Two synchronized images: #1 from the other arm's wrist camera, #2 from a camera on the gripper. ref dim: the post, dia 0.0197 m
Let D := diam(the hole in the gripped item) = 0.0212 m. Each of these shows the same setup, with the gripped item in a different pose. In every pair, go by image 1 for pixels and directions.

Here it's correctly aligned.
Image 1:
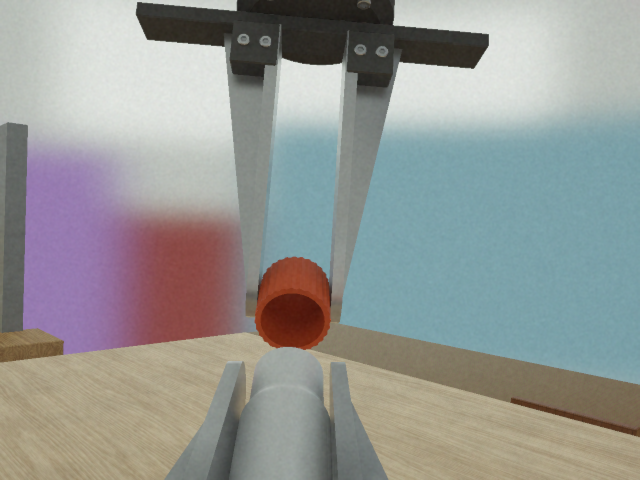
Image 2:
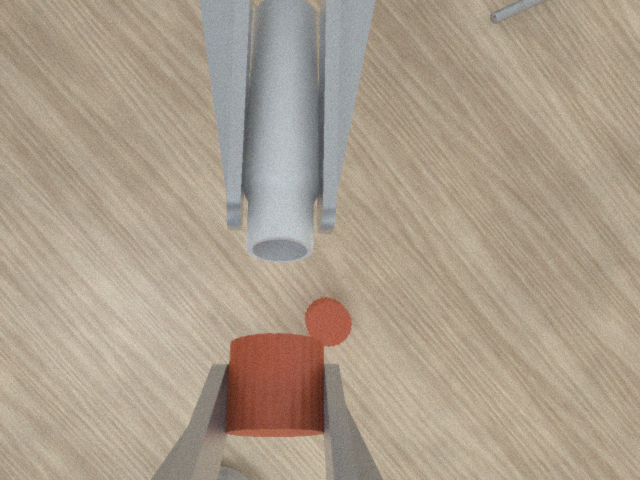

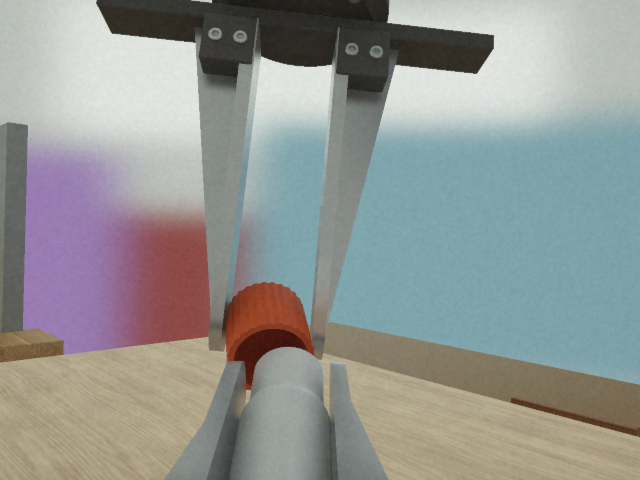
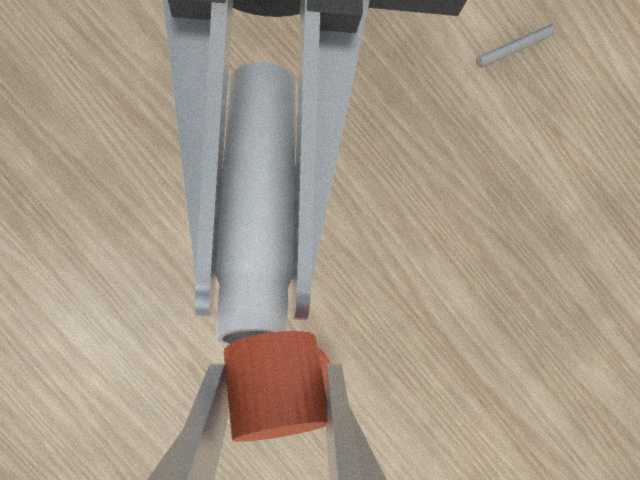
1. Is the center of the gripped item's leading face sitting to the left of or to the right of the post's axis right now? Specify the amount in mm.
5.4 mm left
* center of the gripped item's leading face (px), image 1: (271, 359)
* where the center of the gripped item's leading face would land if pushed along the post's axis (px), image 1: (270, 364)
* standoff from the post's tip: 2.1 mm

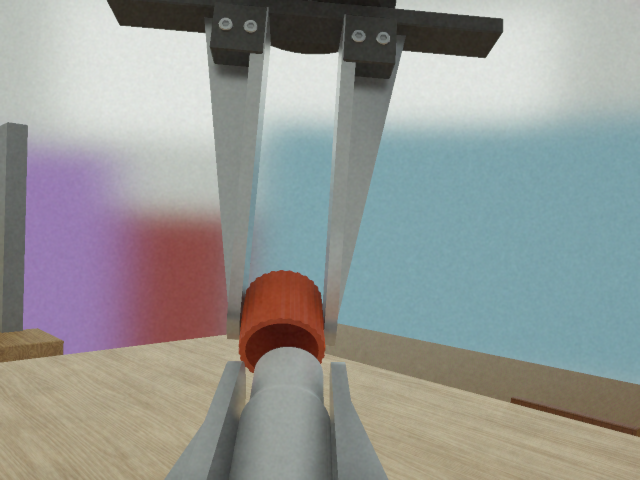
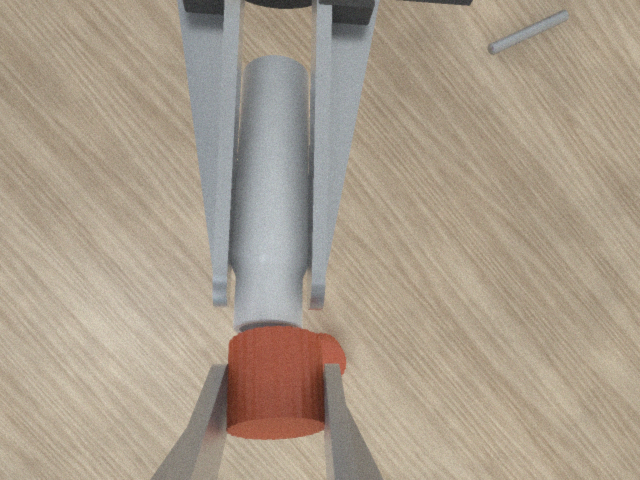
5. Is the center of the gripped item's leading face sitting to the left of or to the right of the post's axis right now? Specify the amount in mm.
2.5 mm left
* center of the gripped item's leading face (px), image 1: (282, 351)
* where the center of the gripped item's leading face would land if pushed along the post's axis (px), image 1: (281, 361)
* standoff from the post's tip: 4.8 mm

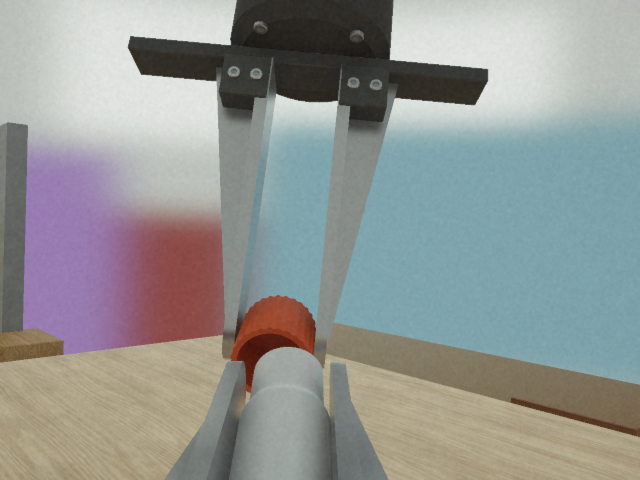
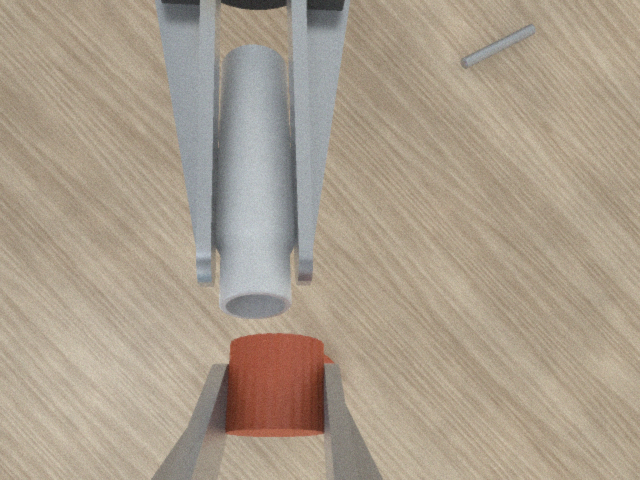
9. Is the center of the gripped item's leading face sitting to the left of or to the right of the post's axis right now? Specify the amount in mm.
5.4 mm left
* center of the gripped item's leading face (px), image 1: (271, 364)
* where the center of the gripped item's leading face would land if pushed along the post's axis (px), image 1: (268, 385)
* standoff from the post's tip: 9.6 mm
